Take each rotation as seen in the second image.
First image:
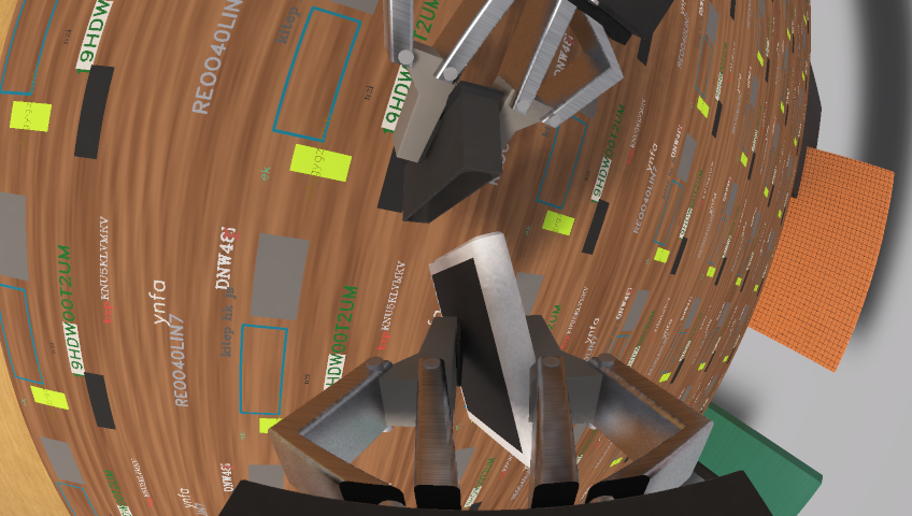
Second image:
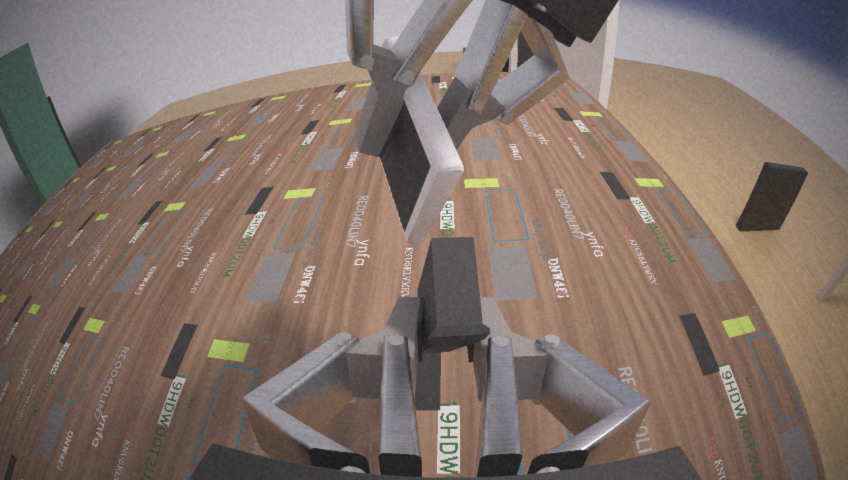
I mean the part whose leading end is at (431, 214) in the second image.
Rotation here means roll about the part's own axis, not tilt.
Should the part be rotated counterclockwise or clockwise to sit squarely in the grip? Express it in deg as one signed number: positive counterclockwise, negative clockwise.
-20
